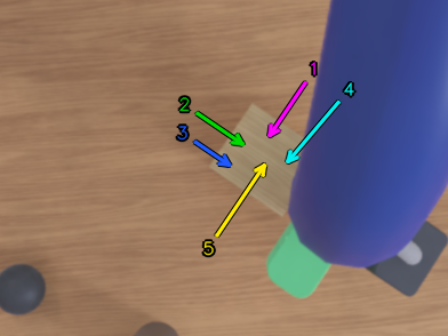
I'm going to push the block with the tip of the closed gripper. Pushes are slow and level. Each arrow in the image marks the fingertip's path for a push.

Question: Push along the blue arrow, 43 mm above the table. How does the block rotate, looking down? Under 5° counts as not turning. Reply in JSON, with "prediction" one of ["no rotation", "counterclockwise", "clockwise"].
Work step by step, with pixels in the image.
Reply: The push goes from (195, 141) to (229, 164).
In the image, it goes mostly right.
The center of mass is at (266, 160).
The push's line passes below the center of mass.
Pushing right, below the center of mass, turns it counterclockwise.
Answer: {"prediction": "counterclockwise"}
